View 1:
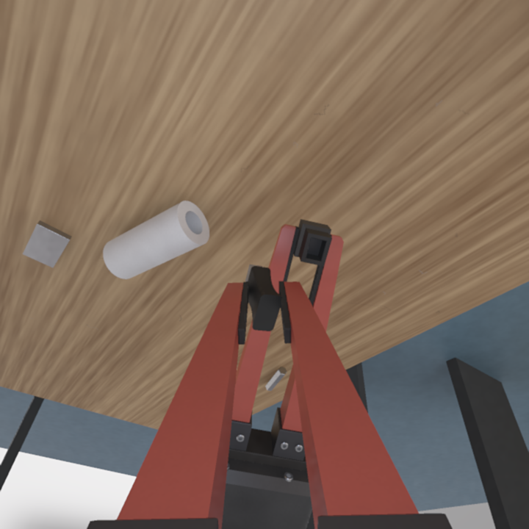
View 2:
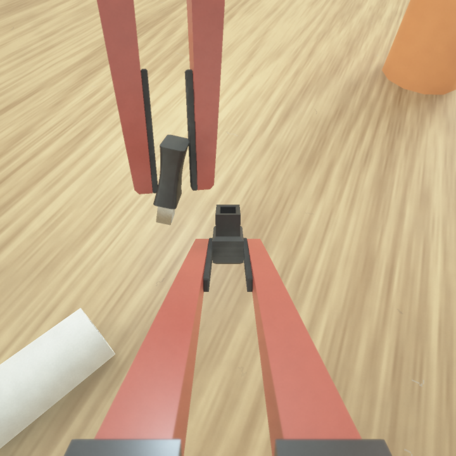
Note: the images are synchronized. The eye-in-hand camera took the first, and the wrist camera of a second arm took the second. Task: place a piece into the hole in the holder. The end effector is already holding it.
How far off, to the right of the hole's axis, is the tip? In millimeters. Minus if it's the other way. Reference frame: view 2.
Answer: -26.2
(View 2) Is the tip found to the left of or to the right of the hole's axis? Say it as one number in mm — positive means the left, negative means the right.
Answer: 26.2
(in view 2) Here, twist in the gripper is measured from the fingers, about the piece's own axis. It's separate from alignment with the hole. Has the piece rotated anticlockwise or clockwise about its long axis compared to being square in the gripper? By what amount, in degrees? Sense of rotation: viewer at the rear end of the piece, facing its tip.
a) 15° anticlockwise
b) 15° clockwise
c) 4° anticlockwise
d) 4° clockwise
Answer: b
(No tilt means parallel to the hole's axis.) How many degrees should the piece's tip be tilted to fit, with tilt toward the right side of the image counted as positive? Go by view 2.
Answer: 11°
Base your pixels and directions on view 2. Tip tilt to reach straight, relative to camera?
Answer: 9° toward the camera.
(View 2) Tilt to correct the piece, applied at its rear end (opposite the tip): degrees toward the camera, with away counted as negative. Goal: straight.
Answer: -9°
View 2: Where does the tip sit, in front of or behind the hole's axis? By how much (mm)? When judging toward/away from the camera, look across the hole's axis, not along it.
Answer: In front, 13.2 mm
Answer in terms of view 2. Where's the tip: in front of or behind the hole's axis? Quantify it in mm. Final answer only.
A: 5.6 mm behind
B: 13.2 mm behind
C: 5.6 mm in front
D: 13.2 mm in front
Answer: D
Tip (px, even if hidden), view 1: (253, 272)
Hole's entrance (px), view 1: (316, 250)
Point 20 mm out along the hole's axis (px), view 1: (323, 264)
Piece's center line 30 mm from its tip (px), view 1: (266, 311)
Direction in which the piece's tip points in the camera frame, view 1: [-0.19, -0.46, 0.87]
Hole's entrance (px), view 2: (227, 209)
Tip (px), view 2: (165, 218)
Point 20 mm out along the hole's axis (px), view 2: (227, 164)
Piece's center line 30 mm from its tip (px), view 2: (175, 145)
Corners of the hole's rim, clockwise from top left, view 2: (220, 206), (235, 206), (236, 213), (219, 213)
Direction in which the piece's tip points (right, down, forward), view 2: [-0.21, 0.84, 0.50]
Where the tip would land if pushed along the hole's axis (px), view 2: (165, 222)
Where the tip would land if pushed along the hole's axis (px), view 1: (253, 271)
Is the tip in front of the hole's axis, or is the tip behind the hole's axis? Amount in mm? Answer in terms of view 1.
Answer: Behind, 3.8 mm
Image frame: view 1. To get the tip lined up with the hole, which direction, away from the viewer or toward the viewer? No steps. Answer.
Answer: Toward
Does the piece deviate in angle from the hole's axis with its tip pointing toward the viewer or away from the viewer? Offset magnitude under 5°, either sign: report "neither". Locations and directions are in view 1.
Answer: Toward
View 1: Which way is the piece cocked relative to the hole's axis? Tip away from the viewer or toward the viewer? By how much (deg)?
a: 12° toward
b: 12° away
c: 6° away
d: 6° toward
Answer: a
